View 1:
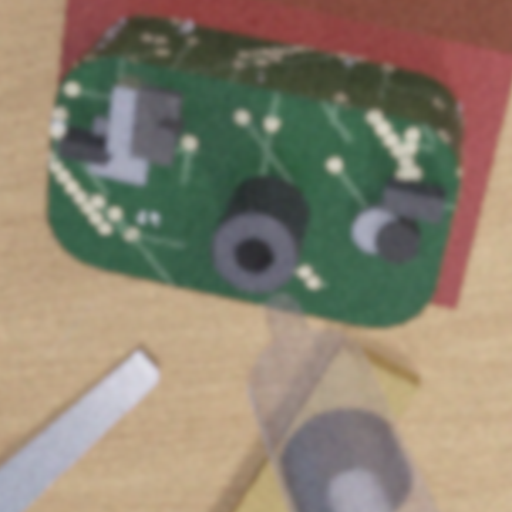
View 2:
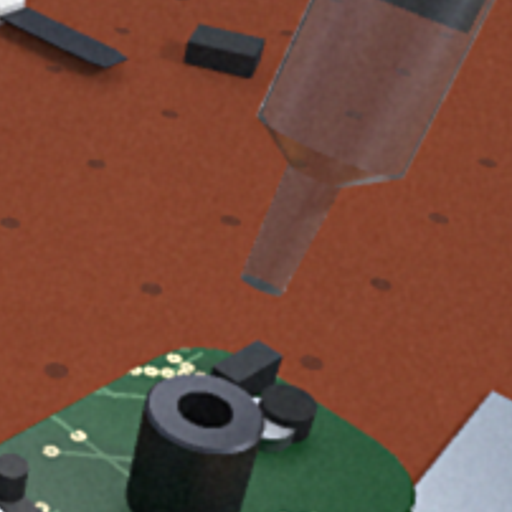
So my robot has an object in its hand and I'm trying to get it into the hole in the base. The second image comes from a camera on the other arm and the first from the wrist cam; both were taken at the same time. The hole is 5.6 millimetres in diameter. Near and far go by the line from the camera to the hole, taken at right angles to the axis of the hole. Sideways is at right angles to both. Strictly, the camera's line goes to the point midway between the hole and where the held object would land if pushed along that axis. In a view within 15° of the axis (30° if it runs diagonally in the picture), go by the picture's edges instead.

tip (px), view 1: [280, 307]
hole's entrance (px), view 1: [253, 255]
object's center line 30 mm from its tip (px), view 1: [343, 464]
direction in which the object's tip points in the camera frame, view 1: [-0.38, -0.45, 0.81]
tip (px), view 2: [261, 285]
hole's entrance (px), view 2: [205, 409]
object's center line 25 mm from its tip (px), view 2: [381, 39]
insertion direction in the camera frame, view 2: [-0.08, 0.81, 0.59]
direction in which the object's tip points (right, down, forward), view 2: [-0.35, 0.87, 0.34]
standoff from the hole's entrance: 12.5 mm
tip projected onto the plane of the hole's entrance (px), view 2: [234, 384]
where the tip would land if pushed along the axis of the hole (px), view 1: [294, 259]
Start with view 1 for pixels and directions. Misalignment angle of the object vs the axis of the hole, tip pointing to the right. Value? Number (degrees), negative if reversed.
-21
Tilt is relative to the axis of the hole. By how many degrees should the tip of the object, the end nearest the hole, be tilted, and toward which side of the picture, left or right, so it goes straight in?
21° to the right
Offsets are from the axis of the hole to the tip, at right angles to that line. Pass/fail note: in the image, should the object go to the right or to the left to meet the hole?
To the left
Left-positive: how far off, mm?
-5.4 mm
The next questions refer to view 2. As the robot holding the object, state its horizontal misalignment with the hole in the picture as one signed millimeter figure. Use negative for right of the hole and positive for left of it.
-2.2 mm
